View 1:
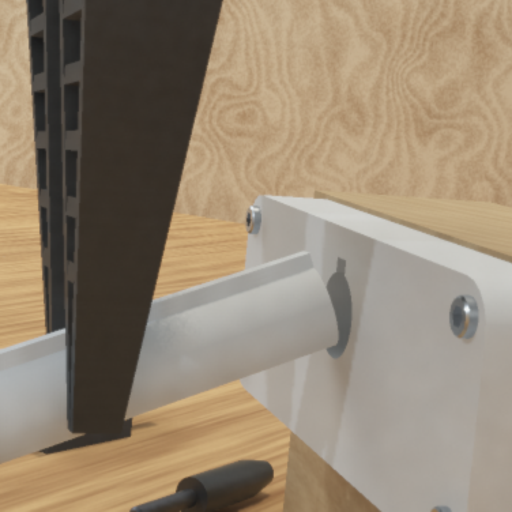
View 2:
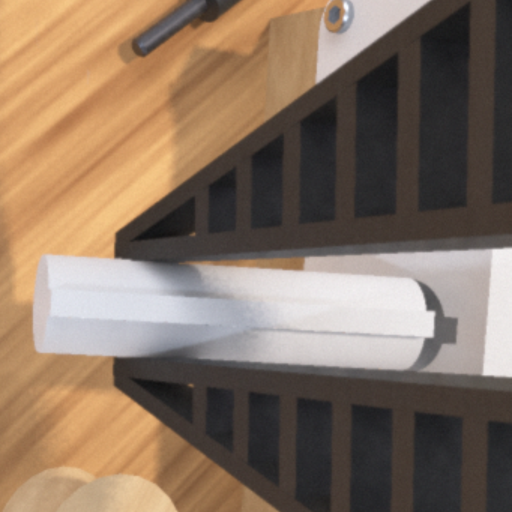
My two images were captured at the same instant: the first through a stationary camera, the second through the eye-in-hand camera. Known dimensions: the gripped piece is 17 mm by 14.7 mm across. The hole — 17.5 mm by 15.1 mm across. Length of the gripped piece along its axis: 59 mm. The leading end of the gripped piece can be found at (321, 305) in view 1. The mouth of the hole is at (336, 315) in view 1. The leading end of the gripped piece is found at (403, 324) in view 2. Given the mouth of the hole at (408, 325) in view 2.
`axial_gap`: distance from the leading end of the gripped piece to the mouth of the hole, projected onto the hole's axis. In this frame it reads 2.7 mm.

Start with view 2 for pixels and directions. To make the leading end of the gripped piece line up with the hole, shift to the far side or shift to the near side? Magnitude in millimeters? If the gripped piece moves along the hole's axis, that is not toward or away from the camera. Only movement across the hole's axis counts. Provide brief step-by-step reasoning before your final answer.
View 2: tip at (403, 324), hole at (408, 325)
View 1: tip at (321, 305), hole at (336, 315)
Let g be the gap along the axis, d the offset away from view 2's camera, and s the offset downward in view 2
s ≈ -0.3 mm
In view 2 it looks 0.7 mm out along the axis: 0.68 g + 0.74 d = 0.7
In view 1 it looks -1.6 mm across the axis (down is positive): 1.0 d + 0.1 s = -1.6
Solving: g = 2.7 mm, d = -1.6 mm
Answer: far side, 1.6 mm

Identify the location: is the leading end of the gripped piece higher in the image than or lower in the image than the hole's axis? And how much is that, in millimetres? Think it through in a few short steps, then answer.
Tip at (403, 324), hole at (408, 325)
Gap along the axis ≈ 2.7 mm
Pushed straight in, it lands at (415, 324)
Its miss has a component of 1.9 px toward the top of the picture
Scale that way ≈ 6.2 px/mm
Offset = 1.9 / 6.2 = 0.3 mm
Answer: higher, 0.3 mm

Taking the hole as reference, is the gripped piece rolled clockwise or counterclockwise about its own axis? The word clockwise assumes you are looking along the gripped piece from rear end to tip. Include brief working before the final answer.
Across its tip, its midline runs from (401, 369) to (406, 278)
Matched to the hole, that would run from (399, 369) to (408, 278)
So it's rolled about 4° counterclockwise
Answer: counterclockwise

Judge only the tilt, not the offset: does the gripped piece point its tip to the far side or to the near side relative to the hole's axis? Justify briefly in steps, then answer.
If it were straight, the gripped piece would be seen about 43° from end-on
It's seen about 63° from end-on
Its rear end leans 63 - 43 = 20° to the far side, so its tip points to the near side
Answer: near side
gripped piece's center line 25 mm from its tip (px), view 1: (182, 352)
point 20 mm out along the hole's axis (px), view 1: (224, 312)
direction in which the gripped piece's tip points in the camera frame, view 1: [0.89, -0.29, 0.35]
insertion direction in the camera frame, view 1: [0.91, 0.07, 0.42]
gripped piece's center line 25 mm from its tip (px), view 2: (254, 315)
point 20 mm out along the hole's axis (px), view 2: (316, 326)
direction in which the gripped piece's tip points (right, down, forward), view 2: [0.98, 0.05, 0.19]
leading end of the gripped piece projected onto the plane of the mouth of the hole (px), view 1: (336, 305)
